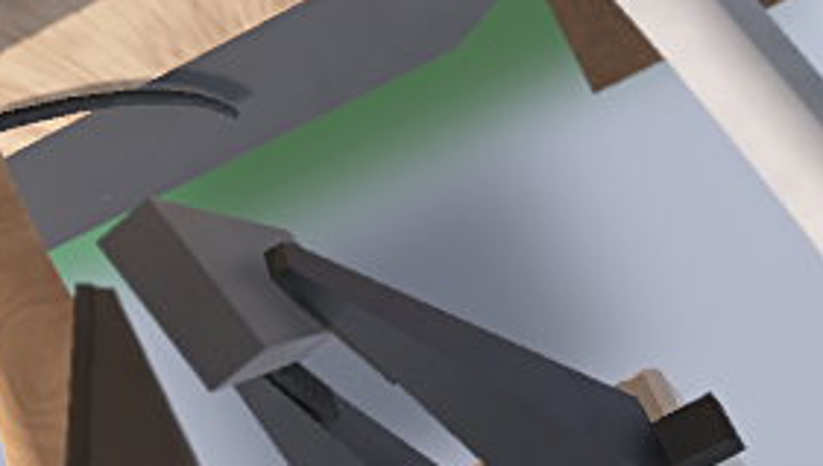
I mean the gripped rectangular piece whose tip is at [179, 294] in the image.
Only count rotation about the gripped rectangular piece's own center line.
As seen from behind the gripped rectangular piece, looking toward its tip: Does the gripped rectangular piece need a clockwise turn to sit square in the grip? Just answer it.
no
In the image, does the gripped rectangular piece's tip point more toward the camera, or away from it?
toward
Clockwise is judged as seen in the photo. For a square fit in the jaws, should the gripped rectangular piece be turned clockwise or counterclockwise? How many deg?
6° clockwise
